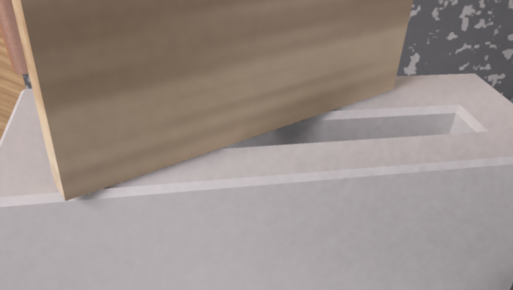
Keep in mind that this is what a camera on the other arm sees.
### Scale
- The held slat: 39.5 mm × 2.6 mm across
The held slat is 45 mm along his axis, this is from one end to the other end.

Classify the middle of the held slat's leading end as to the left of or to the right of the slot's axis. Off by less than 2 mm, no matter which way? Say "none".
left
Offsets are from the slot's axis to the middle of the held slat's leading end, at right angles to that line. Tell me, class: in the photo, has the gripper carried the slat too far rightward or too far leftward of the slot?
It has carried it too far leftward.
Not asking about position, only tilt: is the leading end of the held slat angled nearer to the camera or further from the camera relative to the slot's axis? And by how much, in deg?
0°
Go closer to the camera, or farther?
Farther.
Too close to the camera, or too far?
Too close.
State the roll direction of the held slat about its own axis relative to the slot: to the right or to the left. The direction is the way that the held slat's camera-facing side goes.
right
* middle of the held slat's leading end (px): (257, 128)
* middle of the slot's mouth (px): (293, 127)
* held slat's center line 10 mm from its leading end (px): (262, 36)
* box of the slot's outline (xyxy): [80, 107, 479, 153]
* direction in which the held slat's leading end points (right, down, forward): [-0.07, 0.83, 0.56]
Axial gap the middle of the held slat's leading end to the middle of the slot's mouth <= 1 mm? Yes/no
yes
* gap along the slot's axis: 0.2 mm
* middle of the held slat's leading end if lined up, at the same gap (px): (293, 126)
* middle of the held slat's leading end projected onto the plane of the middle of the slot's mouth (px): (257, 130)
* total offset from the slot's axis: 3.9 mm
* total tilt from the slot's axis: 0°
